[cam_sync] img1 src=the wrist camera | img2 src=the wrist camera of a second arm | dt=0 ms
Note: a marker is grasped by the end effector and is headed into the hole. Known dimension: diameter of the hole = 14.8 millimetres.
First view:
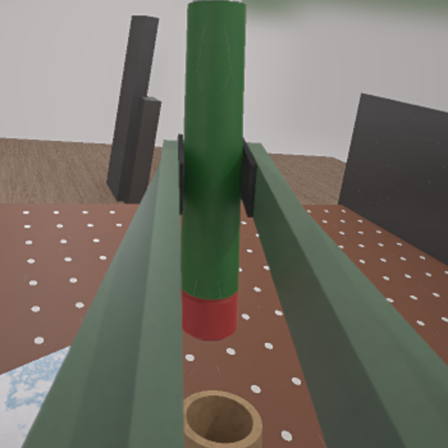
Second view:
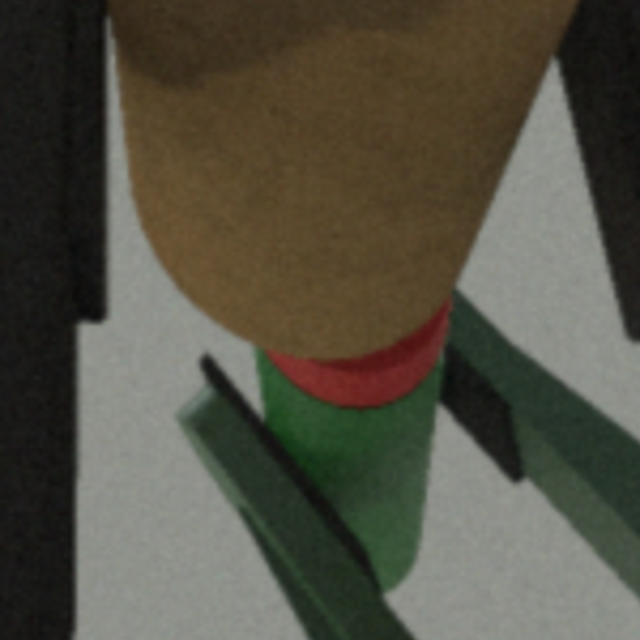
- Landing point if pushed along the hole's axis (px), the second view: [367, 145]
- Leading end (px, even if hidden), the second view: [344, 250]
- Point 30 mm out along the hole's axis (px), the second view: [281, 304]
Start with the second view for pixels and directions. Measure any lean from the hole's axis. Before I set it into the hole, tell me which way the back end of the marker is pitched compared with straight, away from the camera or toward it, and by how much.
Toward the camera by 2°
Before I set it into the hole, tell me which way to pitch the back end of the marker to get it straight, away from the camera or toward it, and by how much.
Away from the camera by 2°
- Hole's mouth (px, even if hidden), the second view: [299, 161]
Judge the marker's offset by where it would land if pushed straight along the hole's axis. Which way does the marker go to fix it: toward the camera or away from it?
Toward the camera, 1.9 mm.
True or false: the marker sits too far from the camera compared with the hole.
True
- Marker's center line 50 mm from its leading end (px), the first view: [214, 100]
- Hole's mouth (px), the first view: [219, 417]
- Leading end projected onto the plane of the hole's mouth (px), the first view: [204, 422]
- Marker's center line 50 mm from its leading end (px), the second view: [347, 454]
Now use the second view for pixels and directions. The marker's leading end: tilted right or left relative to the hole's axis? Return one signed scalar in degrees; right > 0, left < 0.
-4
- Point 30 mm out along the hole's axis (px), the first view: [223, 277]
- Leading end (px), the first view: [207, 326]
